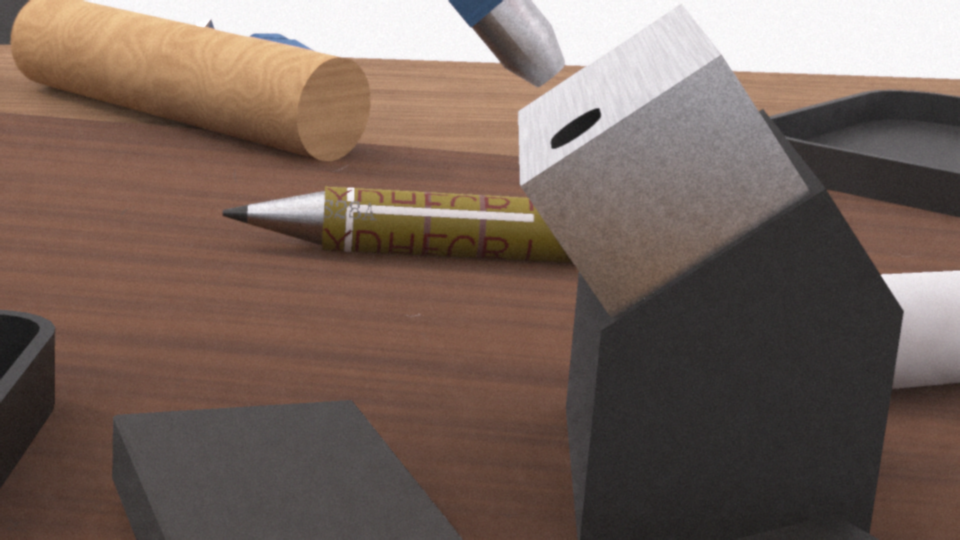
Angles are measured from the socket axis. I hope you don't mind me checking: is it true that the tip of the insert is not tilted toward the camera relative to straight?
No
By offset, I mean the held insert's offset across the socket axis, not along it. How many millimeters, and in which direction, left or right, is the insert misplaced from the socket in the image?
1.5 mm, right
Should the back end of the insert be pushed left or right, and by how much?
Right, 5.5°
